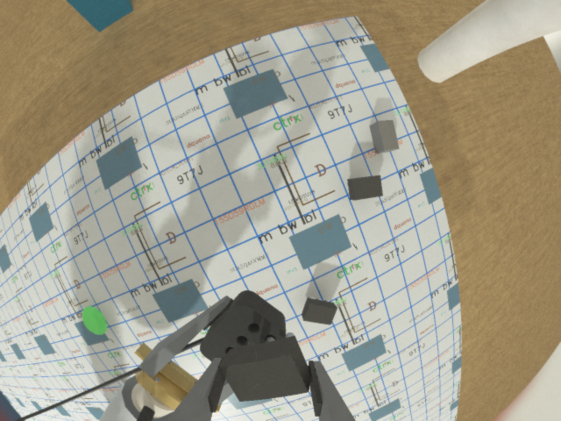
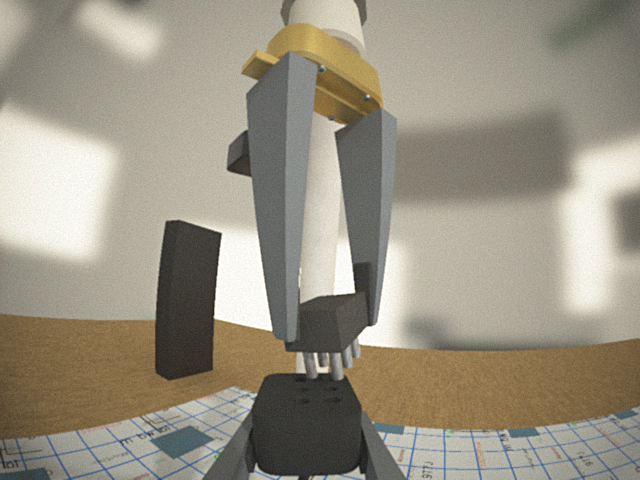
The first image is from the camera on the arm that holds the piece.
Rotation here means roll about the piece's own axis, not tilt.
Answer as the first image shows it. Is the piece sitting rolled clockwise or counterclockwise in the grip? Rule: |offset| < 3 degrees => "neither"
counterclockwise

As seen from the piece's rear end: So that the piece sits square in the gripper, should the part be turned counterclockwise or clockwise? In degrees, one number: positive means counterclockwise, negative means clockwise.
-22

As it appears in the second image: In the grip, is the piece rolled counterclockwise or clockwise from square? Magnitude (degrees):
counterclockwise, 22 degrees

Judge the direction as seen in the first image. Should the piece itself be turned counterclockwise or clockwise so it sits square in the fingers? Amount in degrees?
clockwise, 22 degrees
